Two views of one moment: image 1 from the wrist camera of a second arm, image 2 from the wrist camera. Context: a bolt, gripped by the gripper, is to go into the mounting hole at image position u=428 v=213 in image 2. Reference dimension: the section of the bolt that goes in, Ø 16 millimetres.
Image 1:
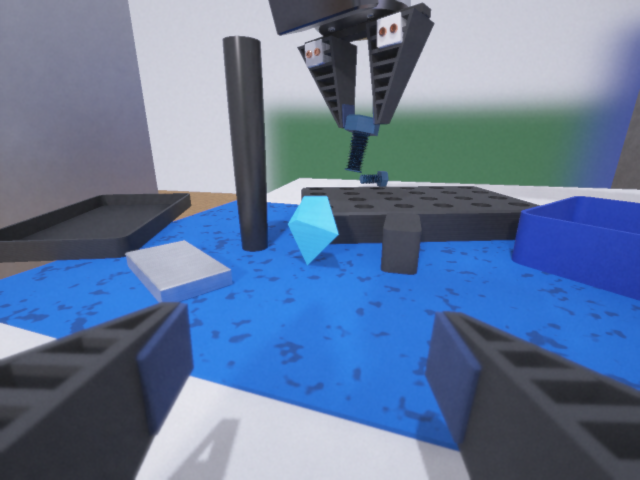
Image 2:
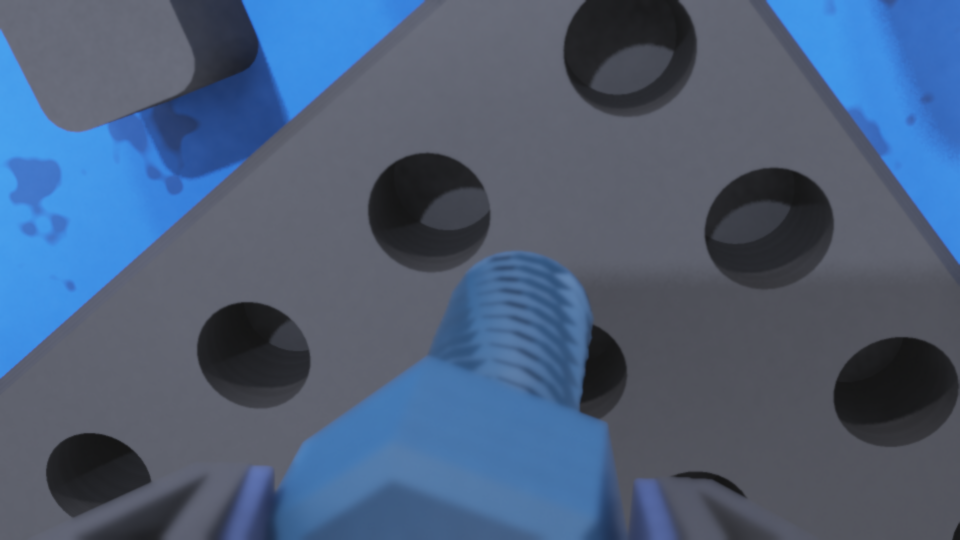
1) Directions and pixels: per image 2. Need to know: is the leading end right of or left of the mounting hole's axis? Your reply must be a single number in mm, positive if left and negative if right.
-14.5
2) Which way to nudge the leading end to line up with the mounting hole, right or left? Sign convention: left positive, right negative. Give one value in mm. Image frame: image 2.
14.5
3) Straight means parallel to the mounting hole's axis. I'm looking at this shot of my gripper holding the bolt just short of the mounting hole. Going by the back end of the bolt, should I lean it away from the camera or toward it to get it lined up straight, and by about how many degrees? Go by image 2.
Toward the camera, 11°
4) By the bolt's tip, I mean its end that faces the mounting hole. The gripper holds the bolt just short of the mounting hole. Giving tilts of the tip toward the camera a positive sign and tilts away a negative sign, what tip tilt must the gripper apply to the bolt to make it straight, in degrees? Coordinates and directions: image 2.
-11°
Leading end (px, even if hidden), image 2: (522, 311)
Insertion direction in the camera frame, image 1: [0.00, 0.95, 0.32]
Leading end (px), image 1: (353, 171)
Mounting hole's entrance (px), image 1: (364, 206)
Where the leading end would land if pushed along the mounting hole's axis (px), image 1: (352, 203)
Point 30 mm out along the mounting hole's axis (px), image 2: (393, 283)
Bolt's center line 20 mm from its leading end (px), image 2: (492, 418)
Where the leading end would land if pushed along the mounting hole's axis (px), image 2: (529, 240)
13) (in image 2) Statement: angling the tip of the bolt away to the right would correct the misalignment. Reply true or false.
false
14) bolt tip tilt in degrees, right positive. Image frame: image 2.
3
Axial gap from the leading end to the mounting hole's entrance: 28.1 mm
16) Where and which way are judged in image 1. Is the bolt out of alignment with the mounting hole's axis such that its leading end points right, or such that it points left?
Left
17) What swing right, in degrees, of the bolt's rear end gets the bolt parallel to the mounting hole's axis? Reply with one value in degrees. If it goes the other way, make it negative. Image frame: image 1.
-10
